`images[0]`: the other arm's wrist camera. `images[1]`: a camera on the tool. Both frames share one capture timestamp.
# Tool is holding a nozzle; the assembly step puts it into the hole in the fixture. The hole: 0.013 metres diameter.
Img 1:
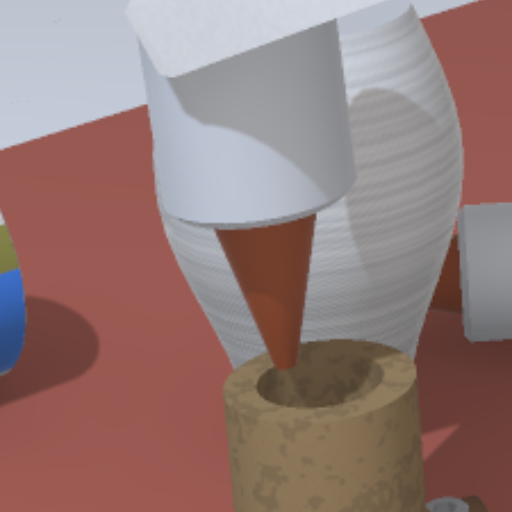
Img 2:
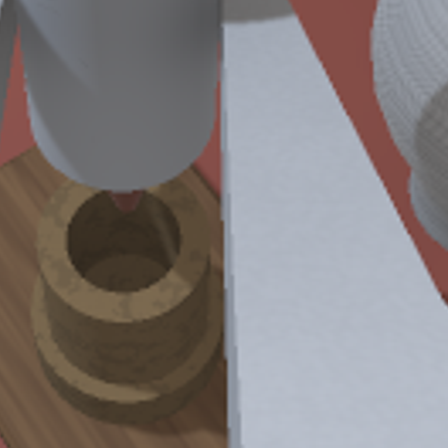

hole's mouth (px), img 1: (320, 379)
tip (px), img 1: (286, 364)
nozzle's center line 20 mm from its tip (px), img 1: (260, 183)
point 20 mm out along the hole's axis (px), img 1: (305, 198)
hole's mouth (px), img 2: (123, 238)
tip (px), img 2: (126, 203)
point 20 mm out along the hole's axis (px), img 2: (118, 155)
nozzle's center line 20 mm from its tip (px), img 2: (122, 106)
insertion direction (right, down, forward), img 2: [0.04, 0.58, 0.81]
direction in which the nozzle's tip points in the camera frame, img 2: [0.04, 0.62, 0.78]
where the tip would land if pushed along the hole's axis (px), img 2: (126, 207)
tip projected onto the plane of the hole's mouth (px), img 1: (286, 375)
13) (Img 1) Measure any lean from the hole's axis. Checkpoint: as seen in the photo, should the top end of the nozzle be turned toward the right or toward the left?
right
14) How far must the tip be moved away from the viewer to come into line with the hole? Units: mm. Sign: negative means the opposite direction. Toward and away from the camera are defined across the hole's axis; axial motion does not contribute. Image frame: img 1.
-2.0
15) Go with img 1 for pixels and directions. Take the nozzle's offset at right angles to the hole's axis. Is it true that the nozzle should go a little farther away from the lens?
No
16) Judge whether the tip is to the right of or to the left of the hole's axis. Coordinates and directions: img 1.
left
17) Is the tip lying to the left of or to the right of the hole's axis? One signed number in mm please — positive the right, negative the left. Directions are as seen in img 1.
-3.3
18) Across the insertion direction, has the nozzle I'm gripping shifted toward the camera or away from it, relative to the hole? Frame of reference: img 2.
It has shifted away from the camera.
